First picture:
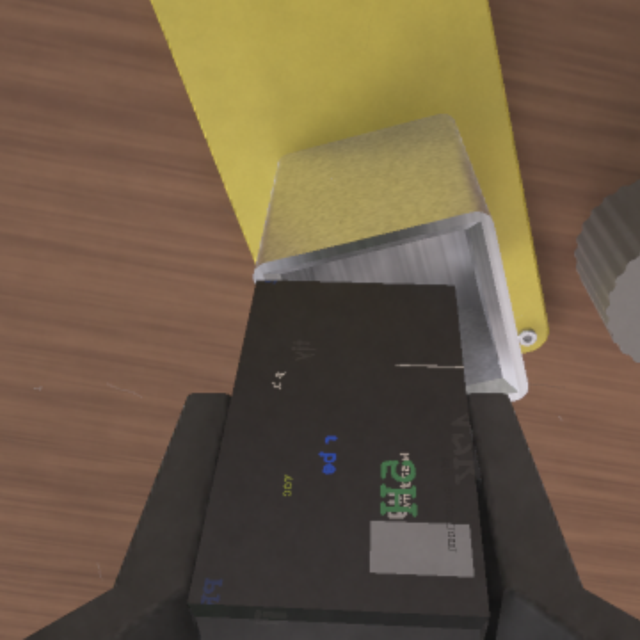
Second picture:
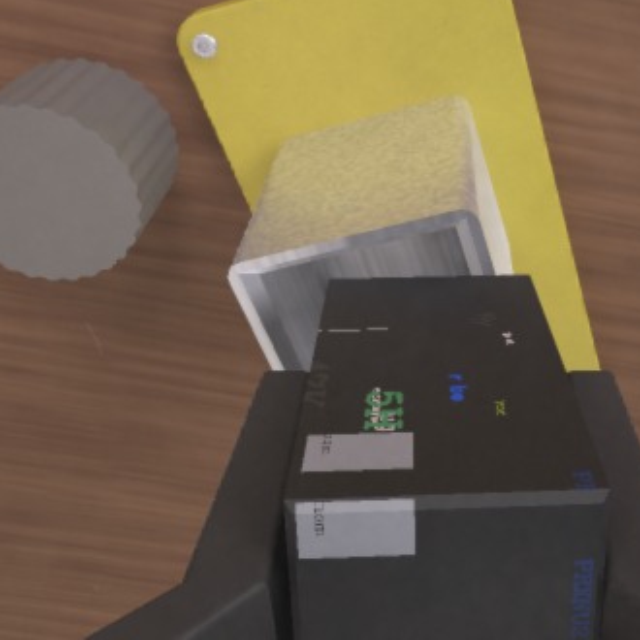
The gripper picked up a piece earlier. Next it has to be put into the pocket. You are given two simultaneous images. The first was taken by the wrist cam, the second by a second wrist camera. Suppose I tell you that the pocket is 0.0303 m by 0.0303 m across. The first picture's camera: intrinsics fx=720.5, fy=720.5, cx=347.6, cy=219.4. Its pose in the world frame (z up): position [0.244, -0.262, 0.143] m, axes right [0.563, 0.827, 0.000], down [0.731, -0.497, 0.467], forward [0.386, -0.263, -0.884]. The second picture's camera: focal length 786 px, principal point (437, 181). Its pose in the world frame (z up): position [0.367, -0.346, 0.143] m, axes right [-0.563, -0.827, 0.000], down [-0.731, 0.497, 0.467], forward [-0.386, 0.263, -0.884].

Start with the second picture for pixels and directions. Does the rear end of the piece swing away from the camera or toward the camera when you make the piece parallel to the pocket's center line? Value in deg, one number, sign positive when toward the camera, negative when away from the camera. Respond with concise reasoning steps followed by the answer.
If it were straight, the piece would be seen about 41° from end-on
It's seen about 31° from end-on
Its rear end leans 41 - 31 = 10° toward the camera, so its tip points away from the camera
So: -10
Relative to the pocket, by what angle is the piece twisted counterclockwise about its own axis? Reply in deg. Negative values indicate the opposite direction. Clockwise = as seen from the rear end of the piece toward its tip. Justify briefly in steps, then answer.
Across its tip, its midline runs from (339, 364) to (520, 359)
Matched to the pocket, that would run from (343, 386) to (517, 338)
So it's rolled about 16° clockwise
So: -16
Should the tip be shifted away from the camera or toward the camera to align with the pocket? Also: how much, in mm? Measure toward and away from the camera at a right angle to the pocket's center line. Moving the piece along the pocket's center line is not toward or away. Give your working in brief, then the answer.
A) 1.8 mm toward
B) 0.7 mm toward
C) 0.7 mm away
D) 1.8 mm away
The second picture: tip at (430, 362), pocket at (385, 338)
The first picture: tip at (355, 345), pocket at (396, 335)
Let g be the gap along the axis, d the offset away from the second picture's camera, and s the offset to the right in the second picture
s ≈ 6.8 mm
In the second picture it looks 2.9 mm out along the axis: 0.63 g + 0.77 d - 0.03 s = 2.9
In the first picture it looks 1.0 mm out along the axis: 0.6 g - 0.79 d - 0.13 s = 1.0
Solving: g = 4.1 mm, d = 0.7 mm
So: B
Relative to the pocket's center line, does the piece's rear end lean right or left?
right
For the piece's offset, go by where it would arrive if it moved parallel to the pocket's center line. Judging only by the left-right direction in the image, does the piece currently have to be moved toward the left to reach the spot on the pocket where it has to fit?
Yes
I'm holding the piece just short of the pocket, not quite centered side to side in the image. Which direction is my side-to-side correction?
Leftward.
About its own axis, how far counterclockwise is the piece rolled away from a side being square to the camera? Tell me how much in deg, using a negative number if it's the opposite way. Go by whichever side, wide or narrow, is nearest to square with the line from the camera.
-3
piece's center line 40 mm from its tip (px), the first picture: (342, 612)
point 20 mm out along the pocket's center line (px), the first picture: (405, 424)
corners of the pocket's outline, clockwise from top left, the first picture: (278, 281), (470, 234), (505, 385), (333, 422)
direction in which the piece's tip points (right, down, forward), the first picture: [0.05, -0.61, 0.79]
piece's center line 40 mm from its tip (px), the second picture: (444, 571)
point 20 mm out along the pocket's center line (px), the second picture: (376, 437)
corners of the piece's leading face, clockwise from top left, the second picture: (335, 281), (523, 277), (518, 436), (343, 442)
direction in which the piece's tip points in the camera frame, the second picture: [-0.05, -0.30, 0.95]
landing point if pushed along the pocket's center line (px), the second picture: (430, 344)
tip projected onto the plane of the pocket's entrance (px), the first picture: (355, 329)
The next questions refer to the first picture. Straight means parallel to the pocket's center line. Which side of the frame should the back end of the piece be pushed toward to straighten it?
Right
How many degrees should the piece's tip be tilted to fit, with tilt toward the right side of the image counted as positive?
-3°
